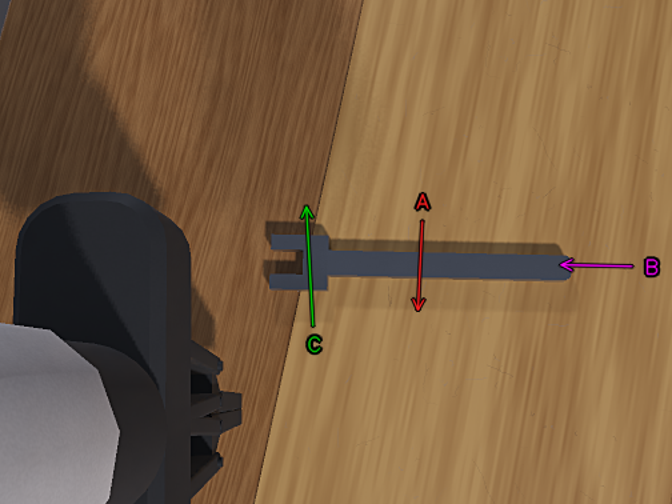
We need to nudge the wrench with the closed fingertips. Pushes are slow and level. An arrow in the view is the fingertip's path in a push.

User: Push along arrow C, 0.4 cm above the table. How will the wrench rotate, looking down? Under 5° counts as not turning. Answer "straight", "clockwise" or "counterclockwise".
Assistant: clockwise
